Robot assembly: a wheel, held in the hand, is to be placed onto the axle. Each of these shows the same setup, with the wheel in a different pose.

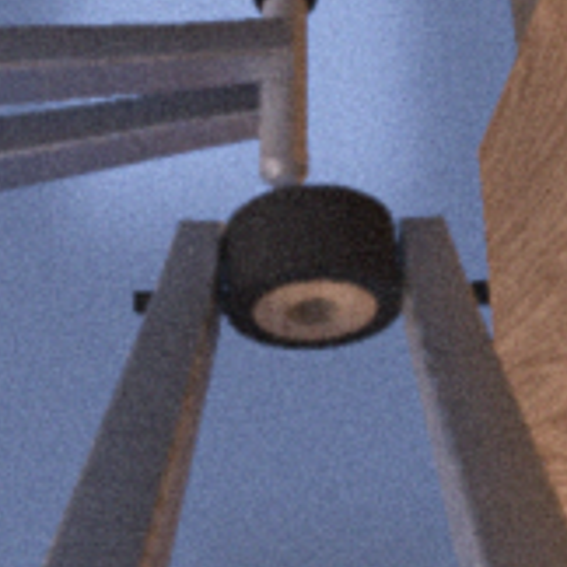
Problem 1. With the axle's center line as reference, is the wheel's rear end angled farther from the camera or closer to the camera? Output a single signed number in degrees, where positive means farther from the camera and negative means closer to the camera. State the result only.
0
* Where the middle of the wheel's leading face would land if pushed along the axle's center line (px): (309, 172)
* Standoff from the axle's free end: 11.6 mm

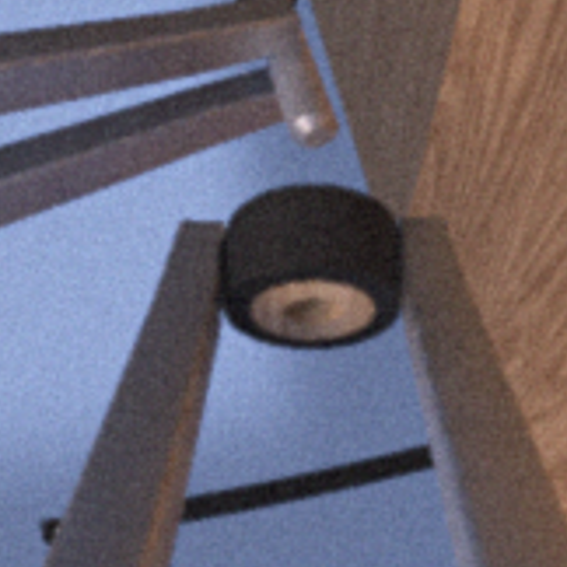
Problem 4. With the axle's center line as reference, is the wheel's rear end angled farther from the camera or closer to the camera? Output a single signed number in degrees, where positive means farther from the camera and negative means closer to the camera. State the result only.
+8
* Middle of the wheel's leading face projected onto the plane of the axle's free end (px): (288, 156)
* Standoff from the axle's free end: 18.6 mm

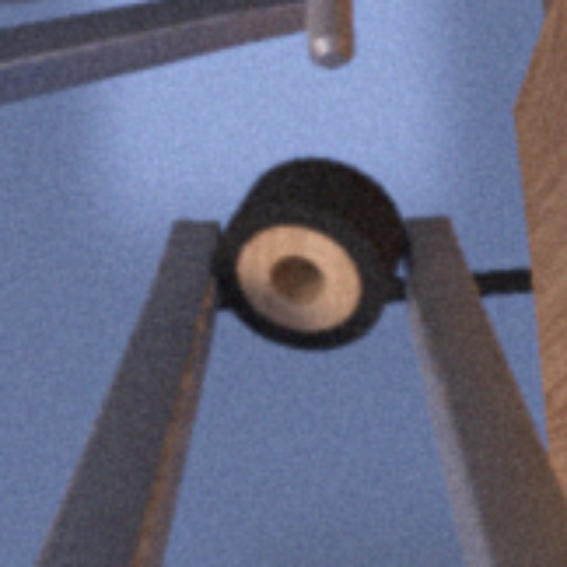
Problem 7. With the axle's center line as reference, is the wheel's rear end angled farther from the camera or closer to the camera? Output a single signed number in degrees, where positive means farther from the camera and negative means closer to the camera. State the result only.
-26
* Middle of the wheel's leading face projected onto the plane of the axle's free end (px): (320, 79)
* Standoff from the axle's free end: 33.6 mm

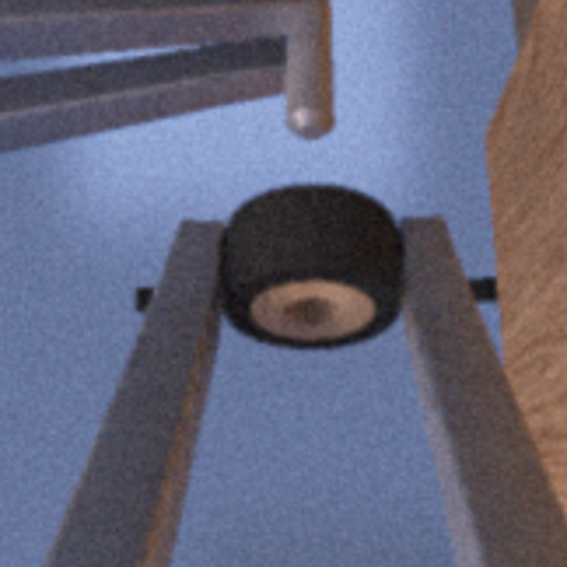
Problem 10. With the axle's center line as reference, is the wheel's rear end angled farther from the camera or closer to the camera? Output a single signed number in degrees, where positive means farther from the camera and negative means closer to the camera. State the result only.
0
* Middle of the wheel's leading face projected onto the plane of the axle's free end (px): (310, 132)
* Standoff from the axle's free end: 20.7 mm

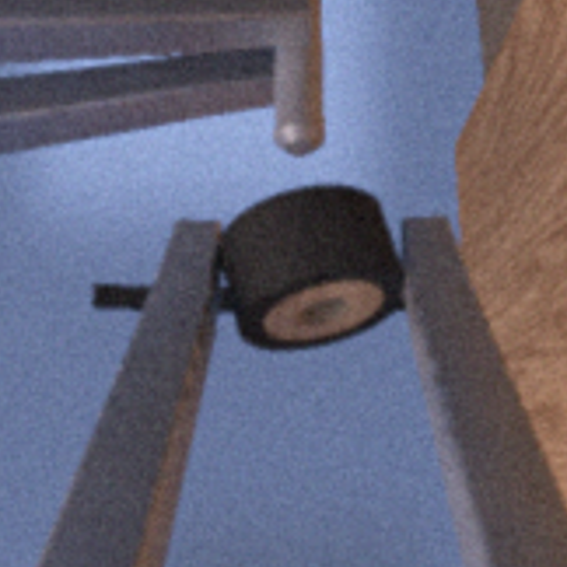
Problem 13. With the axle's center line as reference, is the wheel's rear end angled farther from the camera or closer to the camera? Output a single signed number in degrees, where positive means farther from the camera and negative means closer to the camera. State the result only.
+3
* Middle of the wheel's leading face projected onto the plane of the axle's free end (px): (299, 161)
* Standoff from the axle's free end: 14.2 mm

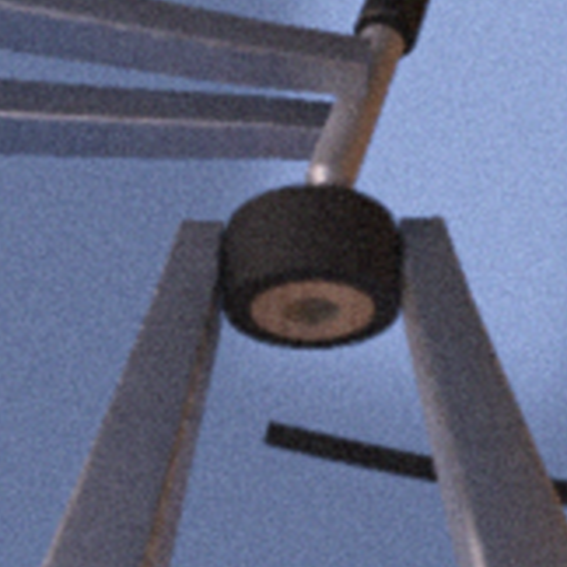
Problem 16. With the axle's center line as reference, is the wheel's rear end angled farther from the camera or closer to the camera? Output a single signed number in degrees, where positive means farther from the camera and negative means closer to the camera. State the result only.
+5
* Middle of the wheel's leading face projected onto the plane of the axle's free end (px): (325, 192)
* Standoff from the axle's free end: 8.7 mm

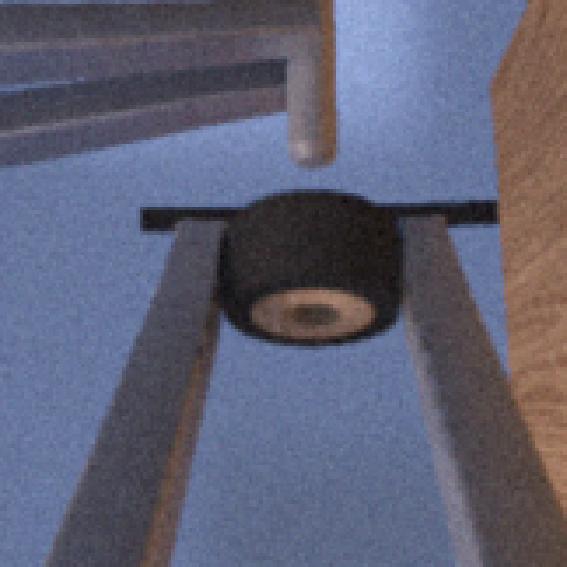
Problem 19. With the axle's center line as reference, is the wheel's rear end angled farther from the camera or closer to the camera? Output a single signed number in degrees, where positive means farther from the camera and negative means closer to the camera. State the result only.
0
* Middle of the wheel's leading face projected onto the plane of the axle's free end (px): (312, 162)
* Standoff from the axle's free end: 13.2 mm
